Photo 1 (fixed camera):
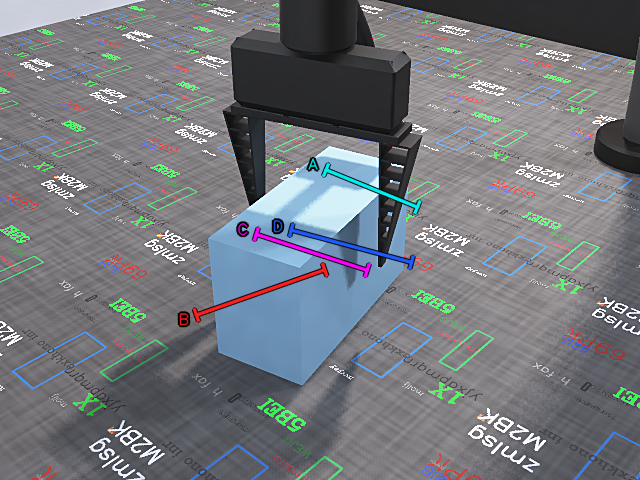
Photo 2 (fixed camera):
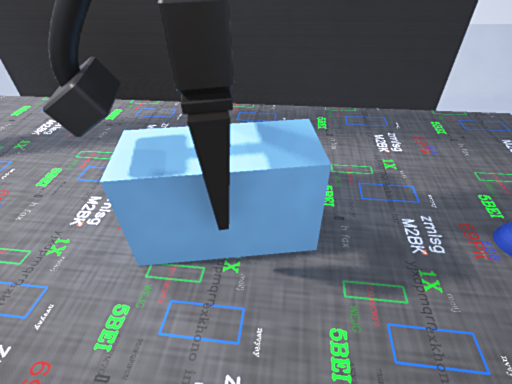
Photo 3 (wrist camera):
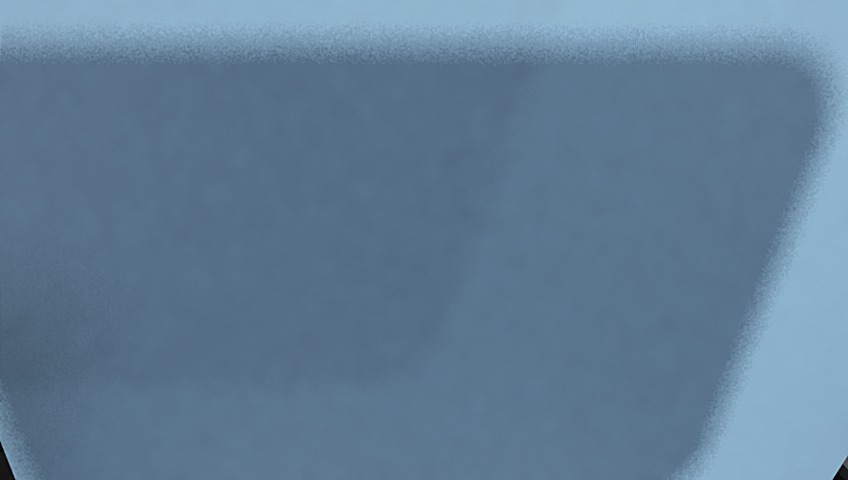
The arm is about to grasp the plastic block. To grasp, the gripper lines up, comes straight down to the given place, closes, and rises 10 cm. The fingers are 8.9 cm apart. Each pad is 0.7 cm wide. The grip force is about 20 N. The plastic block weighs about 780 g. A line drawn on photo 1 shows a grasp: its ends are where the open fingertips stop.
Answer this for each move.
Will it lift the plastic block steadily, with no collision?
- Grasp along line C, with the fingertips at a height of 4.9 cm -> Yes.
